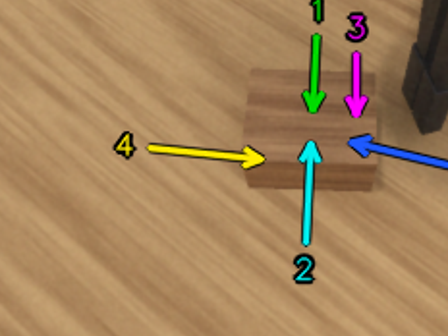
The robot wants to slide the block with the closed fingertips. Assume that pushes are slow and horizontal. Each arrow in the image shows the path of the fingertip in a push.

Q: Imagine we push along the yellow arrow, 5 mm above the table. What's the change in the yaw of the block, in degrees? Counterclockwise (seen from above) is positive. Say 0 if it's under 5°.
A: 15

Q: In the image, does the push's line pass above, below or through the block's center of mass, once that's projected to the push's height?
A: Below it

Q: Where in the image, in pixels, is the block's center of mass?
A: [311, 130]

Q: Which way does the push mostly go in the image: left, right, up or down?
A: right

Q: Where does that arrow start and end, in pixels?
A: From [150, 148] to [261, 159]
